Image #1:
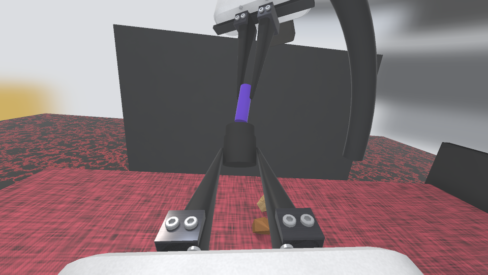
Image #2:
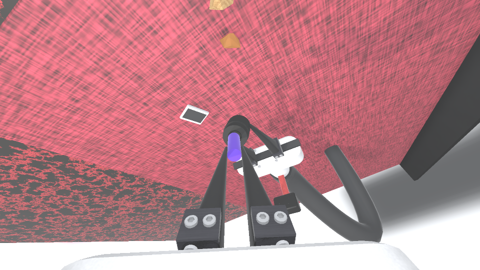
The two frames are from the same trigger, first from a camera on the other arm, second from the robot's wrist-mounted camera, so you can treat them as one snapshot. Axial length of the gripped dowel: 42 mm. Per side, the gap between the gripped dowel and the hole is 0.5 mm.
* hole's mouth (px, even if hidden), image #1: (240, 127)
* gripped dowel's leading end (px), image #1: (240, 121)
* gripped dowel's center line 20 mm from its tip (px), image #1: (243, 104)
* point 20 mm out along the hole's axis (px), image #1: (240, 110)
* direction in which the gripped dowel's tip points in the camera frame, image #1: [-0.15, 0.96, -0.25]
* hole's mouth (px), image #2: (234, 136)
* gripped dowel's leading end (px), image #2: (233, 138)
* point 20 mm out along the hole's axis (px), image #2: (232, 143)
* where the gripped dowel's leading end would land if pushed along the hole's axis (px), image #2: (234, 135)
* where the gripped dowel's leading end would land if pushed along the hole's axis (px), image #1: (240, 128)
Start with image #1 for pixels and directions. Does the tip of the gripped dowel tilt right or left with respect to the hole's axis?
left
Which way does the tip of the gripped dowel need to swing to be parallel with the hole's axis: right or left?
right
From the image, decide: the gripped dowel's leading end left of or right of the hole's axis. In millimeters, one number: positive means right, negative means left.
1
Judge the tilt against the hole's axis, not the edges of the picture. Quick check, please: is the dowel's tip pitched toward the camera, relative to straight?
No
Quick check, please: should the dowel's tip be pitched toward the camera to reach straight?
Yes
